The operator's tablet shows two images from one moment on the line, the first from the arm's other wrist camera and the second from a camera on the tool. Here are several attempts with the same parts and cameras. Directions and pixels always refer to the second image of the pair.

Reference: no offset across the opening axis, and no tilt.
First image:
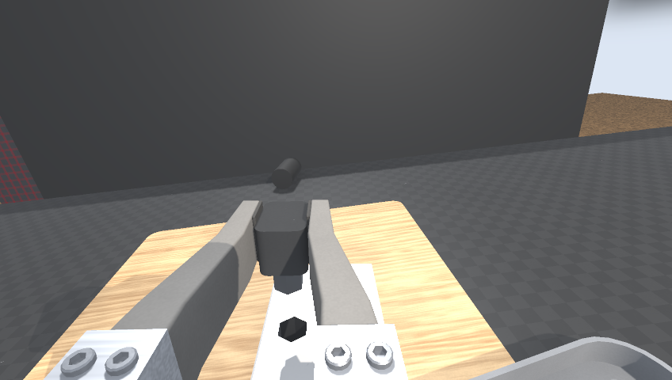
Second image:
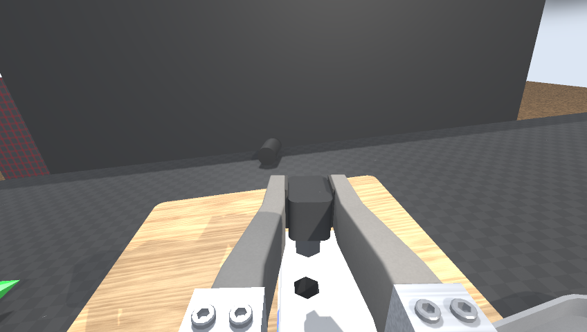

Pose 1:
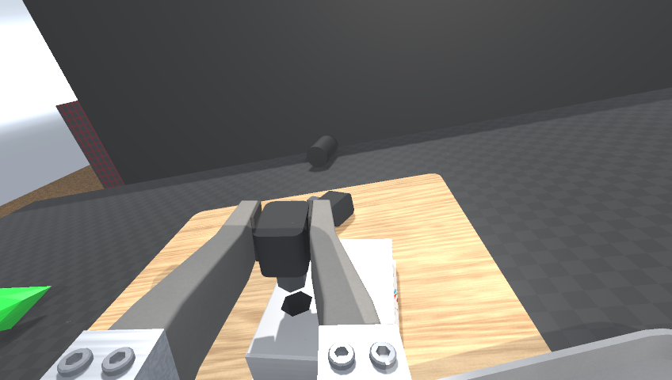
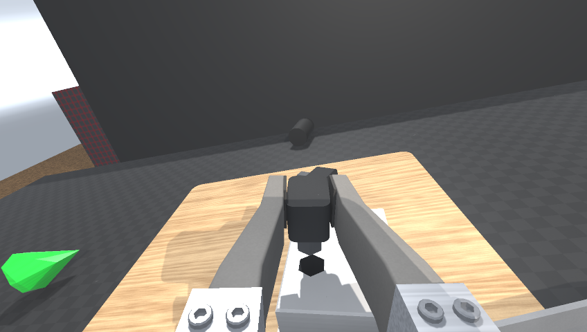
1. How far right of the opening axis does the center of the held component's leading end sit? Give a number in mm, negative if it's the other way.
+0.2
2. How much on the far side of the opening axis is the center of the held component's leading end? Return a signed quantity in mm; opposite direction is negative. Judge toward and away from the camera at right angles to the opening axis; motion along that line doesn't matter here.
+1.6
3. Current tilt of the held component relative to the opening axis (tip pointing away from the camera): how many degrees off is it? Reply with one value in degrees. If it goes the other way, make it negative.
+2
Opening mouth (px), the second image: (311, 264)

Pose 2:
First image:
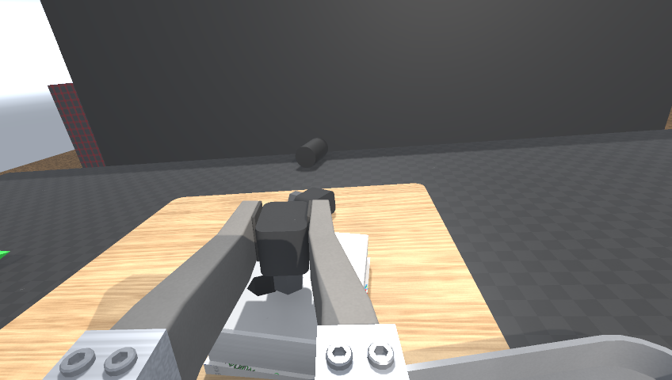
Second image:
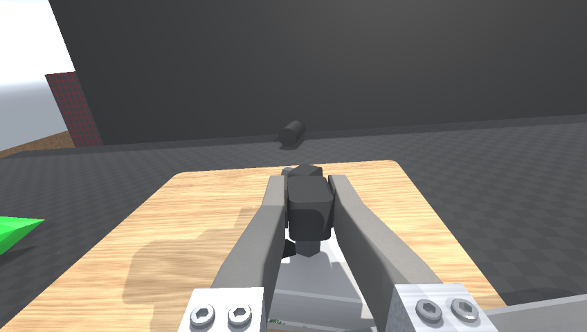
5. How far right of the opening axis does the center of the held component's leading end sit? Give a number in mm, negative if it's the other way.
+12.4
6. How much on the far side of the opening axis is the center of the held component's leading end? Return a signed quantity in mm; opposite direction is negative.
-2.4
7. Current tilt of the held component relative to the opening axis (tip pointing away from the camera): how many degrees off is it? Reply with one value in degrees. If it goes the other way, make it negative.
0
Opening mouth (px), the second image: (284, 248)

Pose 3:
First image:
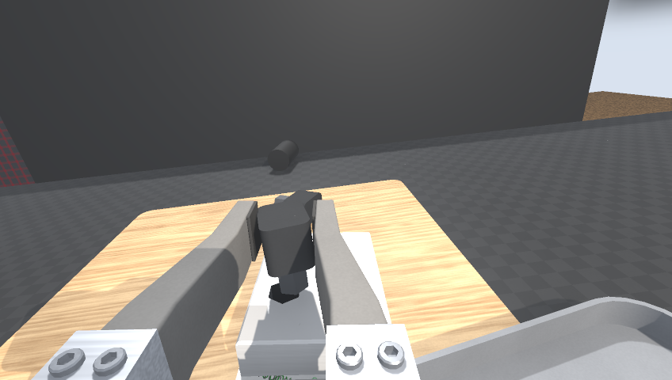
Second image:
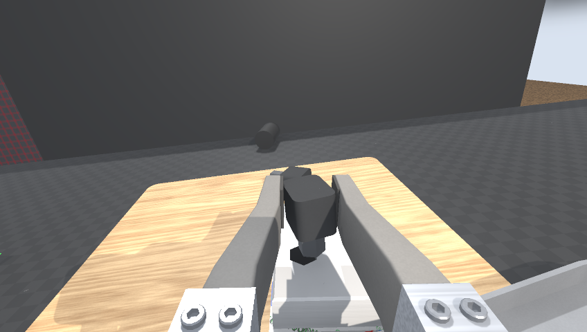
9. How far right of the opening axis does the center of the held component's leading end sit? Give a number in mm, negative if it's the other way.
+4.8
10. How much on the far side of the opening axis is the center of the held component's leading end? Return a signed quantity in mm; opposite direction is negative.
-0.6
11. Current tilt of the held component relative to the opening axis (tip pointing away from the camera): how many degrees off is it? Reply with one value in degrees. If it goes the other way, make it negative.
-2
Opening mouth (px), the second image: (303, 254)
